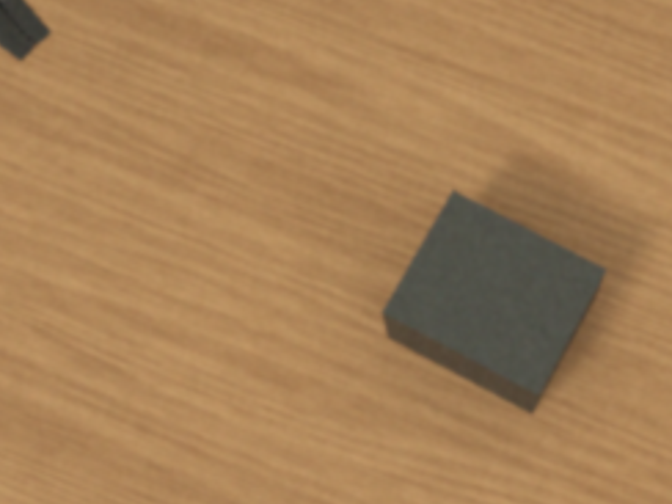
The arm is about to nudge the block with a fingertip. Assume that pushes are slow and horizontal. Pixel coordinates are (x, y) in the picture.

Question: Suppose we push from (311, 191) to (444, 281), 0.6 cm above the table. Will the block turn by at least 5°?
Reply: No

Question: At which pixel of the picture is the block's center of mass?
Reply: (493, 304)

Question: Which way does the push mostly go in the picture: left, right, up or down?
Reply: right
